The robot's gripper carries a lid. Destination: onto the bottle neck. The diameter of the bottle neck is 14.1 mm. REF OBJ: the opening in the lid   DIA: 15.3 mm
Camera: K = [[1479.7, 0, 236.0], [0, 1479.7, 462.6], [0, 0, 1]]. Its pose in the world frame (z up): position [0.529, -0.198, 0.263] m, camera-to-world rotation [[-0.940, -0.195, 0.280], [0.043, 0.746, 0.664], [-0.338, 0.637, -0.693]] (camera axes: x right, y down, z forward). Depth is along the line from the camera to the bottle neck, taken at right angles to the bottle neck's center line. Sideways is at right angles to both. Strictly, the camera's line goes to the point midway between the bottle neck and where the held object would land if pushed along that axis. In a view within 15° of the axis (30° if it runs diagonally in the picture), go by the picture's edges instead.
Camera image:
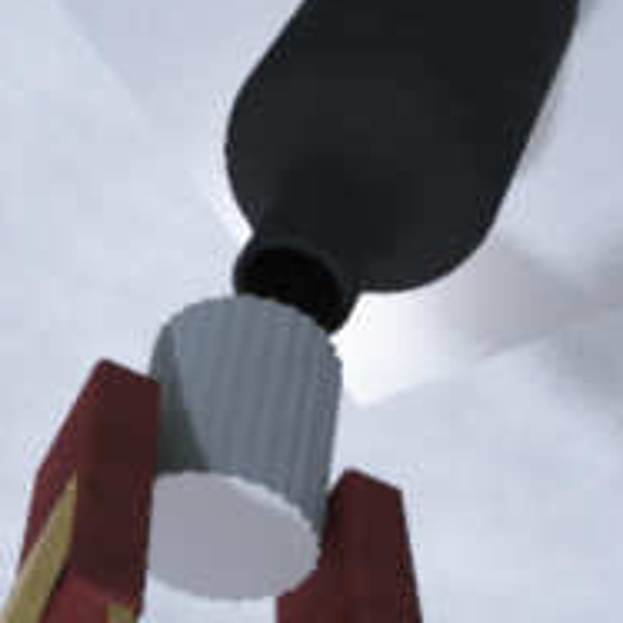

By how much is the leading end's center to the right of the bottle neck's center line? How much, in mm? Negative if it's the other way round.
-0.2

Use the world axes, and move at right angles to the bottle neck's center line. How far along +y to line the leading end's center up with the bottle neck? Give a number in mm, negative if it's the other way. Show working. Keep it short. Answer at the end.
Move right ≈ 0.2 mm, along [-0.91, 0.42, 0.00]
Move to the far side ≈ -3.7 mm, along [0.42, 0.91, 0.00]
y: 0.2 × 0.42 + -3.7 × 0.91 = -3.3 mm
Answer: -3.3

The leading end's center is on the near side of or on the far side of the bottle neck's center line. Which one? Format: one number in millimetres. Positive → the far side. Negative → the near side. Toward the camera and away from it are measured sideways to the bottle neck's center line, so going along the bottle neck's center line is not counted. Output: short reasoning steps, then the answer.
Leading end at [248, 365], bottle neck at [291, 291]
Gap along the axis ≈ 9.8 mm
Pushed straight on, it lands at [277, 313]
Its miss has a component of 26.0 px to the far side
Scale that way ≈ 7.01 px/mm
Offset = 26.0 / 7.01 = 3.7 mm
Answer: 3.7

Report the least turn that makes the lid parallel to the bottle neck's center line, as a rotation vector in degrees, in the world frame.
[8, 11, 0]

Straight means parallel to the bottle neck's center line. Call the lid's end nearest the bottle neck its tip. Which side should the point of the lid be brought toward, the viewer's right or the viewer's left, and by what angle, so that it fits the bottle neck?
The viewer's right, 13°

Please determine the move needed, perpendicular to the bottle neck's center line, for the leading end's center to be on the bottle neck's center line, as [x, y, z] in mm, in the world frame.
[-1.7, -3.3, 0.0]

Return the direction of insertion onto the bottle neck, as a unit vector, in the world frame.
[0.00, 0.00, -1.00]
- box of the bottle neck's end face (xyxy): [230, 236, 353, 344]
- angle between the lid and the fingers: 18 degrees
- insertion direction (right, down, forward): [0.34, -0.64, 0.69]
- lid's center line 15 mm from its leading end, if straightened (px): [197, 454]
